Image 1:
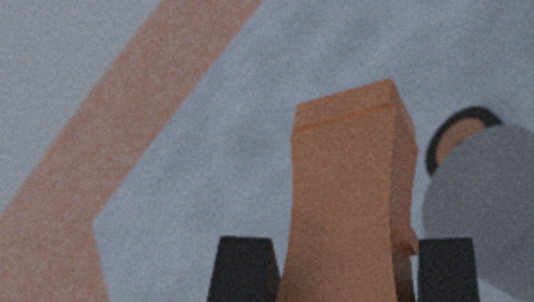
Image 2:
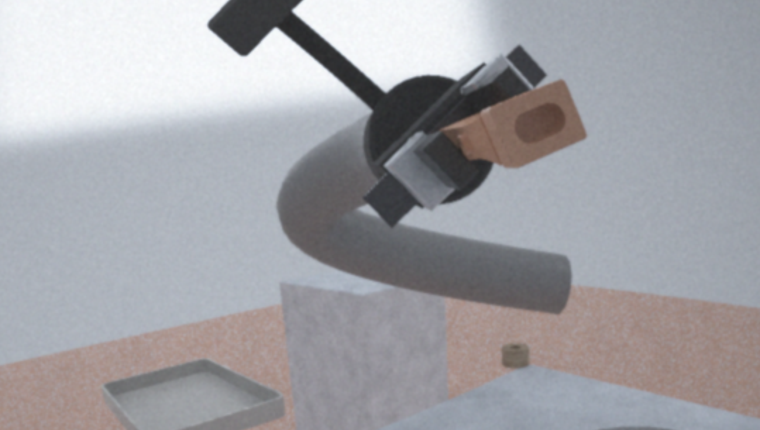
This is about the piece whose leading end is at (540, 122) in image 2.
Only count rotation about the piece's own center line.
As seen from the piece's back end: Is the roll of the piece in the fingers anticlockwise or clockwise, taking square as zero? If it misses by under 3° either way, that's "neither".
anticlockwise

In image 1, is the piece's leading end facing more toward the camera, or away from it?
away

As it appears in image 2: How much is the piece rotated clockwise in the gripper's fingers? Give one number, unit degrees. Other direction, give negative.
20
